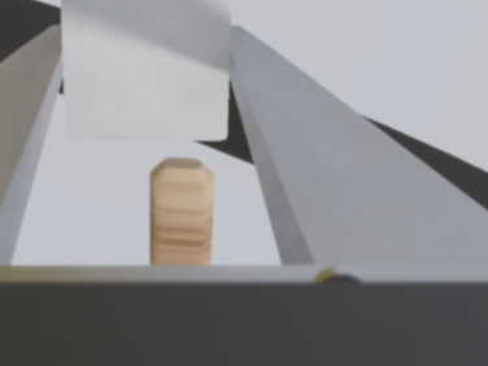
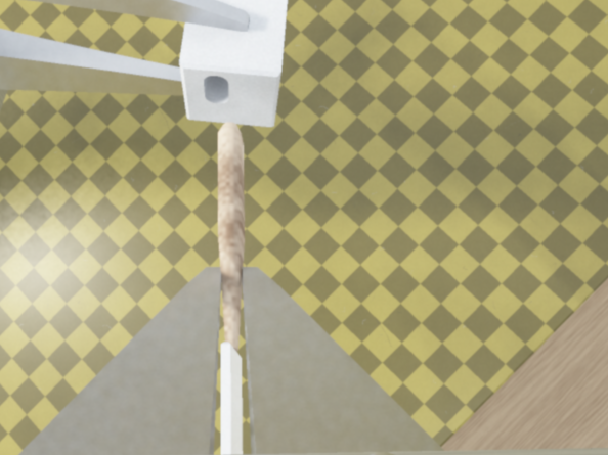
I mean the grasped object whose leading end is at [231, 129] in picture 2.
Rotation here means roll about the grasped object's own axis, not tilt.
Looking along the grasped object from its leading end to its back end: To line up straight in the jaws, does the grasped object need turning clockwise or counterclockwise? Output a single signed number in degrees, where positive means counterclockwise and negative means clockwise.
6
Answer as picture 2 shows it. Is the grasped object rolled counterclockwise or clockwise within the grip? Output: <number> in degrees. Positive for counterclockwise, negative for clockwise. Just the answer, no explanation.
6
